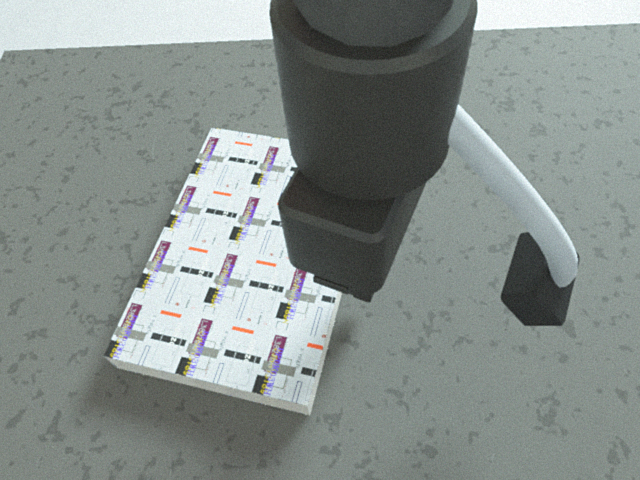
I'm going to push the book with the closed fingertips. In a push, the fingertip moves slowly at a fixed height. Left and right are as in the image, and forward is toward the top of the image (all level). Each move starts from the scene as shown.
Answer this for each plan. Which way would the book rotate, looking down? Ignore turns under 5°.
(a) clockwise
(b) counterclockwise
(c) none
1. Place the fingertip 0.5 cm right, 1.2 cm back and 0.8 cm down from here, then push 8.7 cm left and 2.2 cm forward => a
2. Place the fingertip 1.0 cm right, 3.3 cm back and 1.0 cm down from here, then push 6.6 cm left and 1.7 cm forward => a
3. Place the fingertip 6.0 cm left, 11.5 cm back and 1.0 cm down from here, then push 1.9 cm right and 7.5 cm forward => b
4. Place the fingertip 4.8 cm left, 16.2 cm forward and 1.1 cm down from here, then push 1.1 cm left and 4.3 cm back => c
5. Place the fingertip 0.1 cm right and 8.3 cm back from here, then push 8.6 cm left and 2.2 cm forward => a
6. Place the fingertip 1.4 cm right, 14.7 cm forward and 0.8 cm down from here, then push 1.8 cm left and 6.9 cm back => a
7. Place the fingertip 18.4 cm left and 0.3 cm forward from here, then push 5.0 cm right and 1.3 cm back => b
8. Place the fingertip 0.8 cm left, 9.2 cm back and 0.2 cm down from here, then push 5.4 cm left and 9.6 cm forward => a
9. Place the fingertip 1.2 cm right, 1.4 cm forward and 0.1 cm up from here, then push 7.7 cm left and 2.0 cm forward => c
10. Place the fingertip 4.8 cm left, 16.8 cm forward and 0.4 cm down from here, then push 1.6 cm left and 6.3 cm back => c
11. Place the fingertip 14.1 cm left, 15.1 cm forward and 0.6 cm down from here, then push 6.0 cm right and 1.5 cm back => a
